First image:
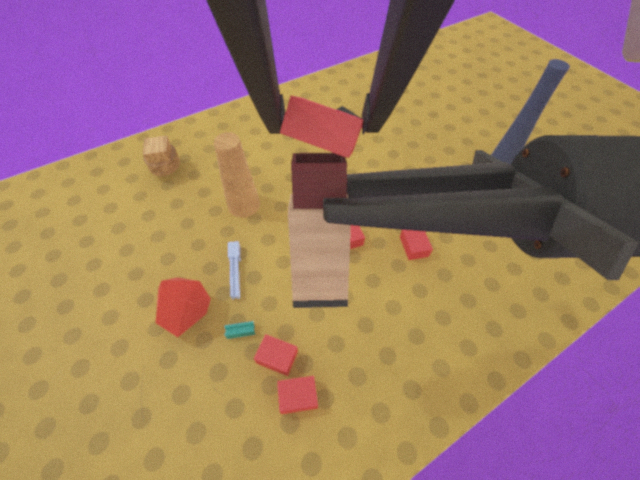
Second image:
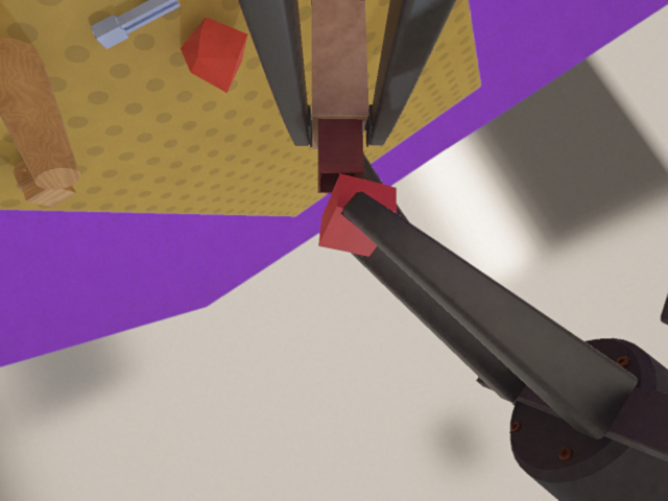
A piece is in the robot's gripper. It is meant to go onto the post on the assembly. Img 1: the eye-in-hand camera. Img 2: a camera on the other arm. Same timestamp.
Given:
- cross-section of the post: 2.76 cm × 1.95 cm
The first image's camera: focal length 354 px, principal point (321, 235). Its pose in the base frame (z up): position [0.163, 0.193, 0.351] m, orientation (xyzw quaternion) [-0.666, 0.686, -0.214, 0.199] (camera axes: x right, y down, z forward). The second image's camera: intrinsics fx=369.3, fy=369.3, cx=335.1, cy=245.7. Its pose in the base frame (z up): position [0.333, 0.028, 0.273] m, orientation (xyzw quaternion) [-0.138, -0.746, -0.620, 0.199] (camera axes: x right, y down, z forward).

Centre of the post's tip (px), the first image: (318, 157)
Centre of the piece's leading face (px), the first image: (318, 143)
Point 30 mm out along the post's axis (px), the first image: (318, 95)
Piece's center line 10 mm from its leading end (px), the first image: (325, 123)
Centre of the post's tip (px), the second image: (339, 183)
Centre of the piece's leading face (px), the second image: (356, 202)
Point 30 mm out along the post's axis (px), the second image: (340, 247)
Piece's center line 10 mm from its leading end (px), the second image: (355, 220)
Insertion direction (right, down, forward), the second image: [-0.01, -0.98, 0.19]
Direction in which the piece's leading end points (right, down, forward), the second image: [0.08, -0.86, 0.50]
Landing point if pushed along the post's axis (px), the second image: (356, 183)
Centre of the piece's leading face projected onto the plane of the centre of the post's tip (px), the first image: (318, 162)
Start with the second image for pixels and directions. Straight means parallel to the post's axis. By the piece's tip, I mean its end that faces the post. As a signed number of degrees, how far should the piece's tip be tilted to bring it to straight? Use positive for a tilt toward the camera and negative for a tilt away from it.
+19°
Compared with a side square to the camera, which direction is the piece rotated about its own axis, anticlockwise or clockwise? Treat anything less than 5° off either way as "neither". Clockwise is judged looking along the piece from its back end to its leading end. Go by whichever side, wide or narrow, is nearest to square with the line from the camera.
Clockwise
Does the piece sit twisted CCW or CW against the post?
It sits twisted 12° CW.
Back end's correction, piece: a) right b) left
a
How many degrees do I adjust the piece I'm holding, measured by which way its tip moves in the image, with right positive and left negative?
-4°
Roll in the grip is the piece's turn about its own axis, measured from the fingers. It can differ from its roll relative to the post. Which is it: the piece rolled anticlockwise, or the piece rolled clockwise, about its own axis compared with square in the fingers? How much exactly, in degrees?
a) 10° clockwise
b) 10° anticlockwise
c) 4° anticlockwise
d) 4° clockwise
a
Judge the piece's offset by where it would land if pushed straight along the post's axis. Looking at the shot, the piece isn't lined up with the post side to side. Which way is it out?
Right
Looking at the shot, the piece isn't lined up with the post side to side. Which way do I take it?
Left
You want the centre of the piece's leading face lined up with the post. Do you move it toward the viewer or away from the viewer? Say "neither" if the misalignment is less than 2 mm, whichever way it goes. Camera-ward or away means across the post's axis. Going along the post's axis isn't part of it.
neither
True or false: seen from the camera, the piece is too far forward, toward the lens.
False
